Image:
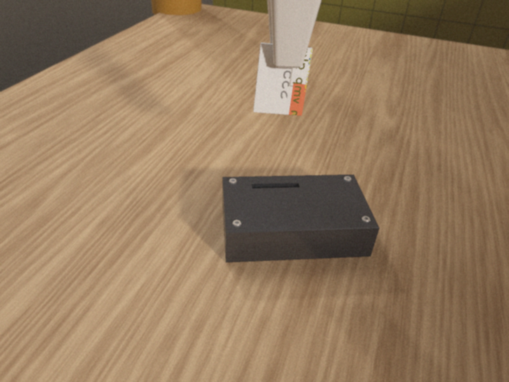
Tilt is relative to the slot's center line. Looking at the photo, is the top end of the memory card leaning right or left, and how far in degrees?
Right, 3°

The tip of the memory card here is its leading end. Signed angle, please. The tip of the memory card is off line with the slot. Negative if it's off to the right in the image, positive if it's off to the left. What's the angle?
3°

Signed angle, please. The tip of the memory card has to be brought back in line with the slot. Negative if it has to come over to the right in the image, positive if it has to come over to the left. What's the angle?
-3°

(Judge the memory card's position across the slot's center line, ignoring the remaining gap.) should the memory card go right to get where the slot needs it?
yes

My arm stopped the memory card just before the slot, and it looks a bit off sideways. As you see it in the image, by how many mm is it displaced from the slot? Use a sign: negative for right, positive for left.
+2.4 mm

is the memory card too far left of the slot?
yes

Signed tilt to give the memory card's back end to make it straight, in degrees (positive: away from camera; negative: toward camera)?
-11°

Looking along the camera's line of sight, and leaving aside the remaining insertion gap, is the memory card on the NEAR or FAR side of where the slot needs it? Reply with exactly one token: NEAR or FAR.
FAR
